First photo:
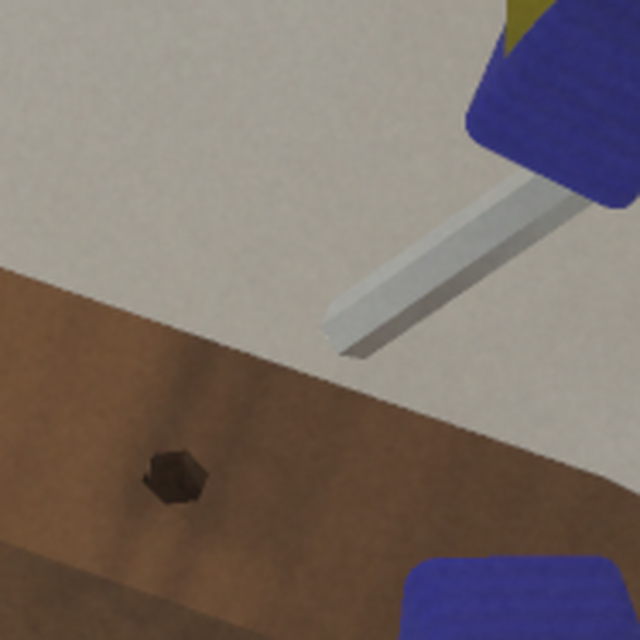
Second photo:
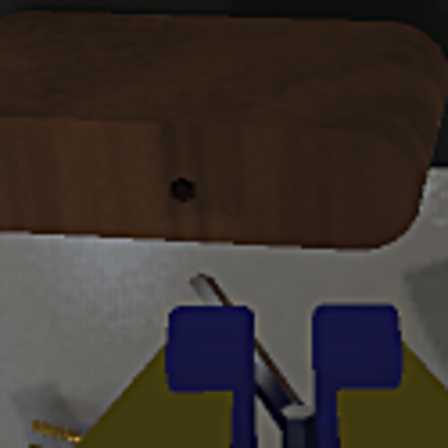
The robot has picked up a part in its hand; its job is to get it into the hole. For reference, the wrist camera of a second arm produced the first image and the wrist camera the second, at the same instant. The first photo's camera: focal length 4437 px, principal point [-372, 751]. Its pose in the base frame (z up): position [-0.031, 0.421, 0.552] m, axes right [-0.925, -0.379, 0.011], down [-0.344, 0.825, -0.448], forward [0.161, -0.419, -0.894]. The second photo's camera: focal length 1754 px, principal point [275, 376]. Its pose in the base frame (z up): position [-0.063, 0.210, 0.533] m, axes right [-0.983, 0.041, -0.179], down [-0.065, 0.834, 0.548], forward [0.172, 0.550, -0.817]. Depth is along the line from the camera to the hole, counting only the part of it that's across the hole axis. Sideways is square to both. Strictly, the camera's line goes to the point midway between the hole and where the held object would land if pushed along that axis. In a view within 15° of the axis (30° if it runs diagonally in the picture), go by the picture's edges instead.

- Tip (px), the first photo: [344, 332]
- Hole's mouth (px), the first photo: [175, 477]
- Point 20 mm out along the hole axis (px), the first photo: [227, 263]
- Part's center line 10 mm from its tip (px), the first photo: [480, 239]
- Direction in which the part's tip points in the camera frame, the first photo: [-0.48, 0.35, 0.81]
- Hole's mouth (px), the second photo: [182, 190]
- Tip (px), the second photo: [200, 285]
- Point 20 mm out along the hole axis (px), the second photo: [141, 275]
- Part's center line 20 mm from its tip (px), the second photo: [250, 358]
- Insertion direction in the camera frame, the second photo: [0.18, -0.55, 0.82]
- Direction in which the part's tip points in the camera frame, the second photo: [-0.28, -0.40, 0.87]
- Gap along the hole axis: 19 mm
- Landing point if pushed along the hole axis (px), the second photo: [236, 201]
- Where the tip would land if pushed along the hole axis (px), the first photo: [285, 536]
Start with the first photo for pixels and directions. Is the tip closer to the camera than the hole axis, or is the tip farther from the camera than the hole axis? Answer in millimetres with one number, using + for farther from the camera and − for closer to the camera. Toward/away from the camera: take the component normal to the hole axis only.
-2
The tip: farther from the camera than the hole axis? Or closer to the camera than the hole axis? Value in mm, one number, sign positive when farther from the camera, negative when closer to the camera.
-2
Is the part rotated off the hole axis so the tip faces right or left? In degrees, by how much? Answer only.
28° left
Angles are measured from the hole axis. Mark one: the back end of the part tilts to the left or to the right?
right
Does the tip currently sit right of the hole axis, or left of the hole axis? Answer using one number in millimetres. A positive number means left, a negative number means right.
-6
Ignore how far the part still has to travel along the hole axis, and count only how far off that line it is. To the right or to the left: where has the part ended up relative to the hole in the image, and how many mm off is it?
To the right, 6 mm
